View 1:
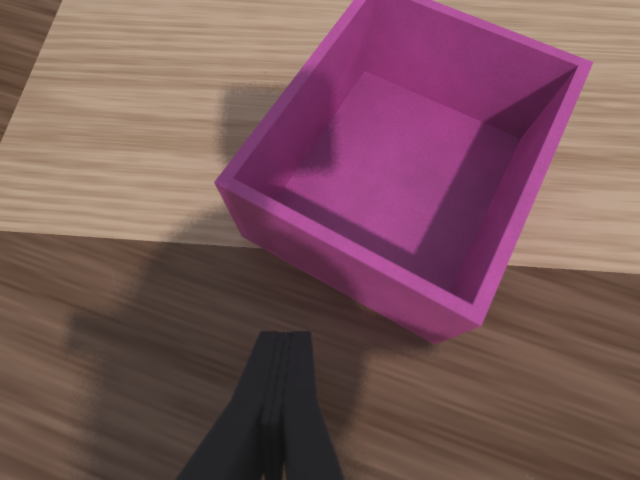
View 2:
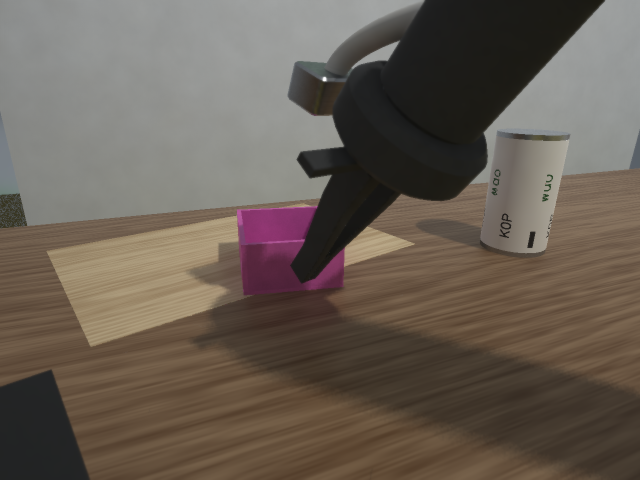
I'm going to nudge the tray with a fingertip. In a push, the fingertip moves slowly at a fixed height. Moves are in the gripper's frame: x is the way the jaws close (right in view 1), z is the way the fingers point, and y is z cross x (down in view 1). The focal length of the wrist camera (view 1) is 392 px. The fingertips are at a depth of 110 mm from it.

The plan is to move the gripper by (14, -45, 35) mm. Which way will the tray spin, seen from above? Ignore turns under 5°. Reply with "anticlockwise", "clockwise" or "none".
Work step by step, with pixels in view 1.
The push goes from (286, 357) to (333, 179).
In view 1, it goes mostly up.
The center of mass is at (399, 164). Projected to the push's height, it's at (408, 141).
The push's line passes left of the center of mass.
Pushing up, left of the center of mass, turns it clockwise.
Answer: clockwise
